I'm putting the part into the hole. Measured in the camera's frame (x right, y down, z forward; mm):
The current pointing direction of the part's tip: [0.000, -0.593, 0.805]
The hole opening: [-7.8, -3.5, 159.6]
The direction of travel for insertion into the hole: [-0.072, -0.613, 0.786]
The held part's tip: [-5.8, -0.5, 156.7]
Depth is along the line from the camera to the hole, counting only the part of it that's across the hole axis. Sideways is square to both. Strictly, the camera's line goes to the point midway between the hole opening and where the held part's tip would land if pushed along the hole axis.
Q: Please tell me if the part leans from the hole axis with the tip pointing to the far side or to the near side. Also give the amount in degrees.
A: 1.7 degrees to the far side
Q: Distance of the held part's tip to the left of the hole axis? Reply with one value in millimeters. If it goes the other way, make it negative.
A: -1.7
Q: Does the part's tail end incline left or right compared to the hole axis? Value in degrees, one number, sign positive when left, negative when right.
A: +4.1
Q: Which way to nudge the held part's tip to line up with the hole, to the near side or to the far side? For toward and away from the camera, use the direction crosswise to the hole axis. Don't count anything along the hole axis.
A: near side
